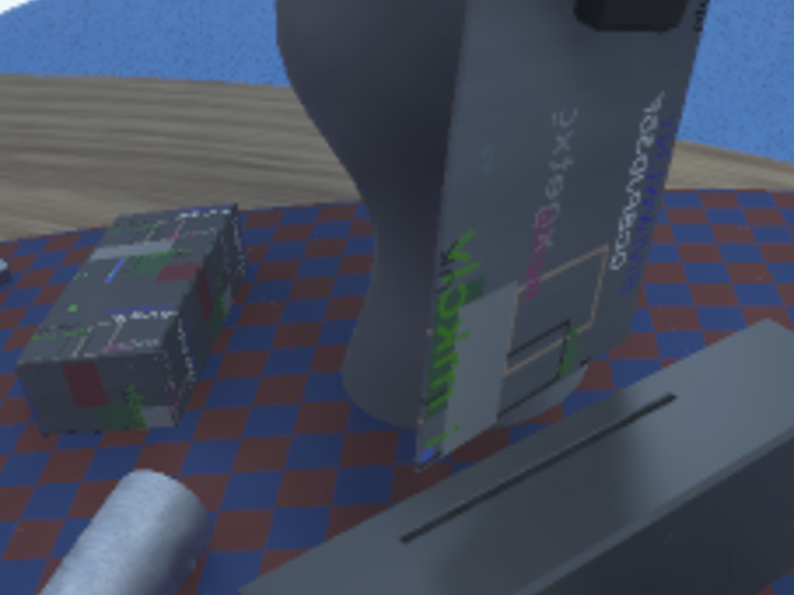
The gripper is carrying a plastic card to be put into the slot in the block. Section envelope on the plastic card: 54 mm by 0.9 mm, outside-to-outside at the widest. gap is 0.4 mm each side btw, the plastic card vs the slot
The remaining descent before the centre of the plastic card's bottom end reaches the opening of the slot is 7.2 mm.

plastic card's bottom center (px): (532, 397)
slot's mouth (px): (547, 461)
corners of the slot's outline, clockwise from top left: (402, 534), (666, 395), (672, 399), (408, 540)
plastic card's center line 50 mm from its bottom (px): (589, 96)
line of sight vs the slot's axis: 50 deg
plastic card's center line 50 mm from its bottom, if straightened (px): (523, 93)
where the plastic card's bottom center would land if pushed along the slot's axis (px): (534, 432)

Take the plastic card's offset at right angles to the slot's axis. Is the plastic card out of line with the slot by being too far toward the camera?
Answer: No

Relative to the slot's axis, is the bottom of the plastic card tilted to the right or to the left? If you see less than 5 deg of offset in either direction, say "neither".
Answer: left

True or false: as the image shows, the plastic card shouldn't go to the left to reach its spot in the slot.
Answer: True

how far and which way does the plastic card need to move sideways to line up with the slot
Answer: 2.0 mm right

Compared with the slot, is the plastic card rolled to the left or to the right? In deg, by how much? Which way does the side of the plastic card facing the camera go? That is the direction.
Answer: right, 14 deg
